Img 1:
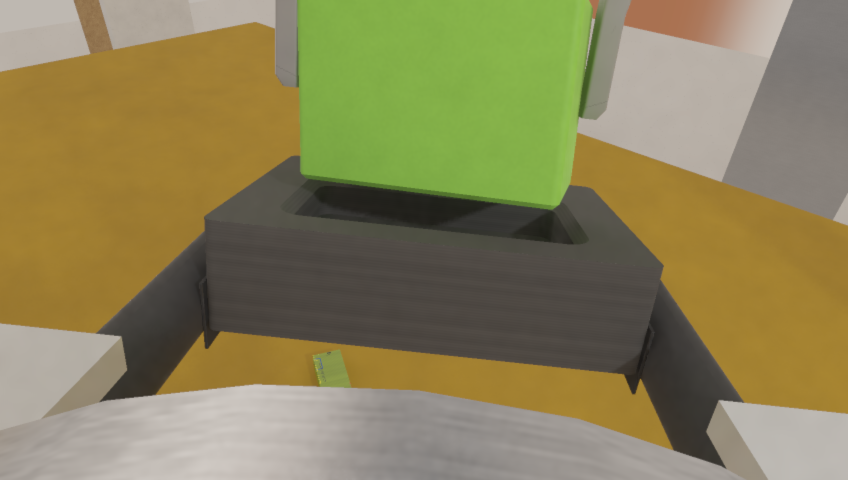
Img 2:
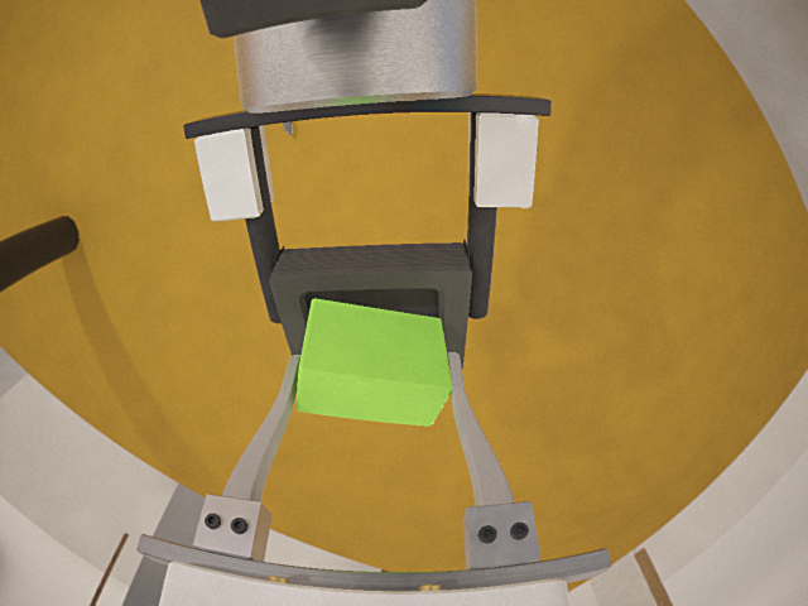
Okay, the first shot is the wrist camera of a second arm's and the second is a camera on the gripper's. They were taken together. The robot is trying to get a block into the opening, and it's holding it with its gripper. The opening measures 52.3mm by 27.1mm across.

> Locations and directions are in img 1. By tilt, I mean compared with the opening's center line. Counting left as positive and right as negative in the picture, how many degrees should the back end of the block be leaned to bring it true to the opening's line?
-3°
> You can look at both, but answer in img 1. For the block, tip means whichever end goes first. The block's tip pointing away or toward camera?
toward
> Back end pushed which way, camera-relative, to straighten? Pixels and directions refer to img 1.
Toward the camera.
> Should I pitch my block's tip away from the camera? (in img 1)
Yes.
